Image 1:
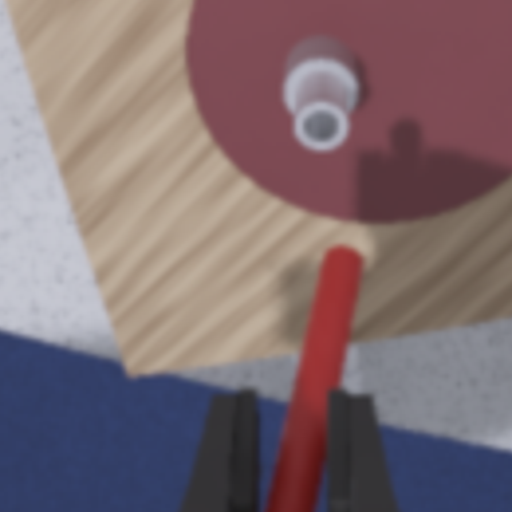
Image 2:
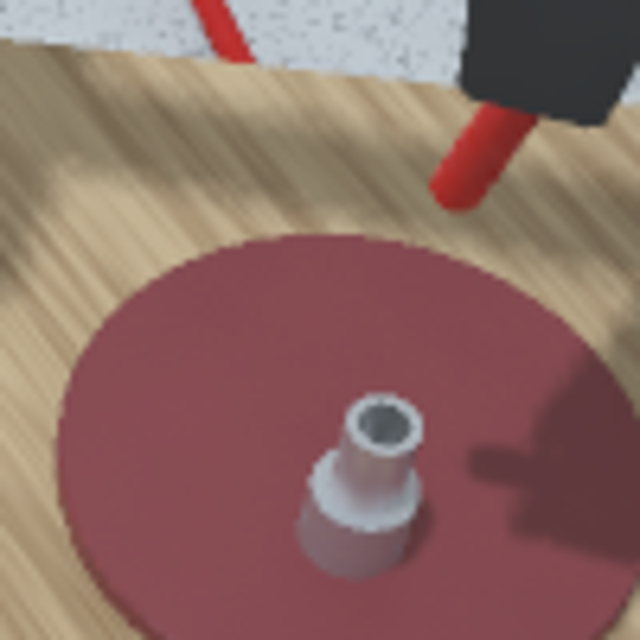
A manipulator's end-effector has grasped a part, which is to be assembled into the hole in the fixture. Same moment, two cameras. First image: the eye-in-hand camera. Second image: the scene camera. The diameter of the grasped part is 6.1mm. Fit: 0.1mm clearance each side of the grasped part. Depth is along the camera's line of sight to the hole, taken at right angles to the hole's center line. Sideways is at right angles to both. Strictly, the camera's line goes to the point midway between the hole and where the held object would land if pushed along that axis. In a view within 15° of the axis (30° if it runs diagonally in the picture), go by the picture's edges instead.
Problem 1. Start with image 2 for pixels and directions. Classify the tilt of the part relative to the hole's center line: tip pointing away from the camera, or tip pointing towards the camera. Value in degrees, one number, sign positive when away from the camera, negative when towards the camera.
9.1
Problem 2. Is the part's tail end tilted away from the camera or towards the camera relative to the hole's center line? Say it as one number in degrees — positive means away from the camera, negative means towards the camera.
-9.1
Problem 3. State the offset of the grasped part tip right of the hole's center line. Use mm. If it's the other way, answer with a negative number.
0
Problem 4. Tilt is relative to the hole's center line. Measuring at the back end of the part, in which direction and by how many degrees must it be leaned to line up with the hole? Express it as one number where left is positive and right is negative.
+9.7°
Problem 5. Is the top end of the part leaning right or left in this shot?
Right.
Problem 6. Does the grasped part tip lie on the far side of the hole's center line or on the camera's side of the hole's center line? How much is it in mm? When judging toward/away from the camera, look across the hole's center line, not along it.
3 mm to the far side
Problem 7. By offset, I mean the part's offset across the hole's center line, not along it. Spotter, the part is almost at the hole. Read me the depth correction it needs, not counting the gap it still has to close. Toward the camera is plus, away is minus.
+3 mm
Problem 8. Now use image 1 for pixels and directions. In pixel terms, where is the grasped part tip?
(343, 260)
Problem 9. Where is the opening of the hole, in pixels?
(321, 126)
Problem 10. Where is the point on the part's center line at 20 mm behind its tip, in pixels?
(321, 363)
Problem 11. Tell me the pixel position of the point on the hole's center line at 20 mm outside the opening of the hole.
(321, 186)
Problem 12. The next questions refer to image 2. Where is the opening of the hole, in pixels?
(384, 424)
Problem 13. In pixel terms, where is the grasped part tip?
(456, 188)
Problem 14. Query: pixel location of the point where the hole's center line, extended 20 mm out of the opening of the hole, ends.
(415, 322)
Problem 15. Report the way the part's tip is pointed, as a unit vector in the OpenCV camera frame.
[-0.09, 0.39, 0.92]
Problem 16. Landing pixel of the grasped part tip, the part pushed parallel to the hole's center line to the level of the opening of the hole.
(390, 406)
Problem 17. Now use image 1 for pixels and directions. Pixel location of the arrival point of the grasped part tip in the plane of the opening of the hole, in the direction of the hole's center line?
(338, 126)
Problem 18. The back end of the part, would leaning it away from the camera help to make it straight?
No
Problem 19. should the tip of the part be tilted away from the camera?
yes
